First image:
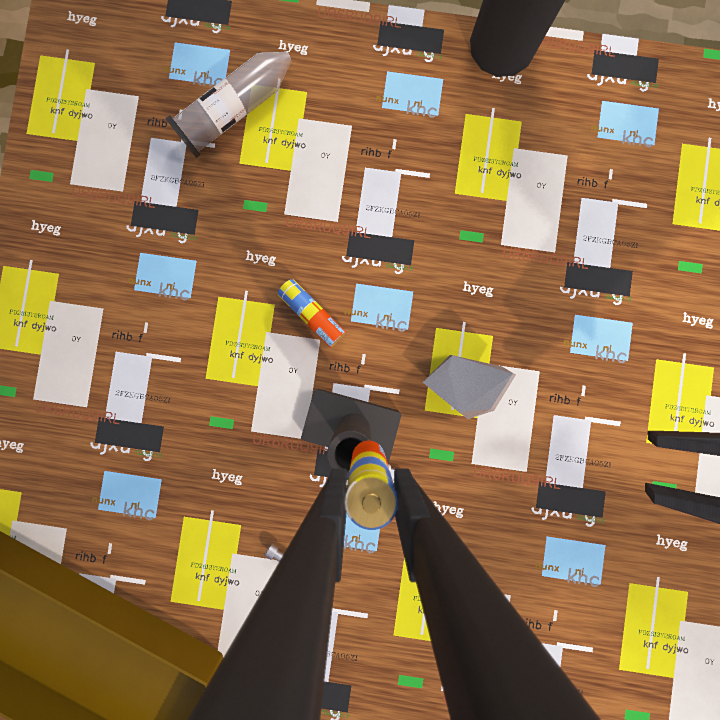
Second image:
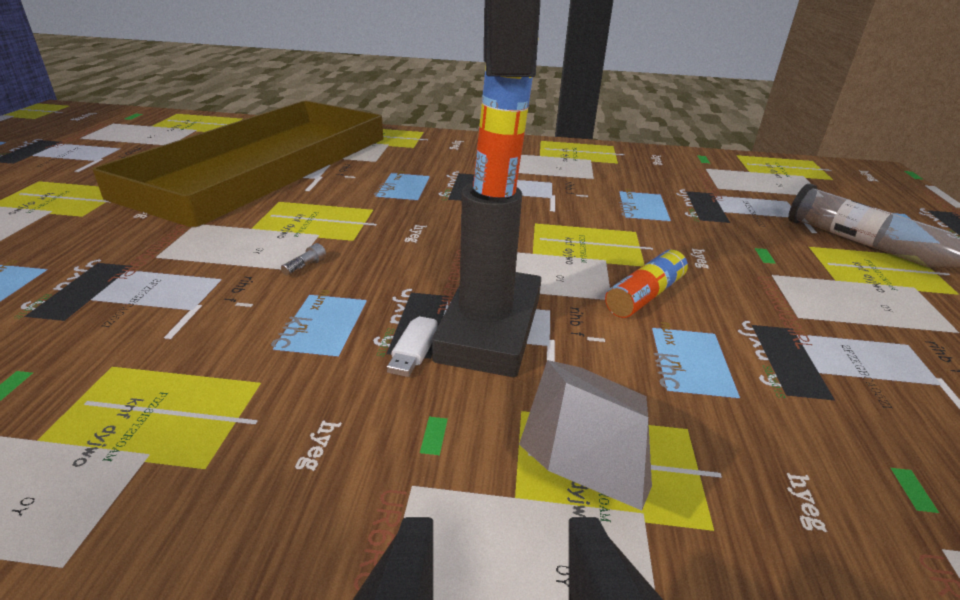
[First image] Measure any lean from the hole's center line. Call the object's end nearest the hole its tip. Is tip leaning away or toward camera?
away

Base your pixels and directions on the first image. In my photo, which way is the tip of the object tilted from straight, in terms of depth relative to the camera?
Away from the camera

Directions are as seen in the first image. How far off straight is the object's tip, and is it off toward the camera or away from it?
4°, away from the camera

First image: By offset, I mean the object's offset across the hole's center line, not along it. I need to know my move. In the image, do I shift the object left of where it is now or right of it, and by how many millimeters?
Left of it, 11.7 mm

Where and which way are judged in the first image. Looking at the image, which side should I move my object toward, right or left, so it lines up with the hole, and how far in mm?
Left, 11.7 mm
